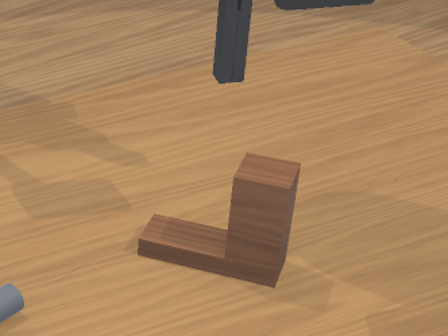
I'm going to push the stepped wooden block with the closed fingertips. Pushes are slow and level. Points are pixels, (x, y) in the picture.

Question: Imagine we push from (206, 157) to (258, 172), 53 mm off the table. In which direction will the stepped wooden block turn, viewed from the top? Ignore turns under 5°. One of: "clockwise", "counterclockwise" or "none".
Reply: clockwise
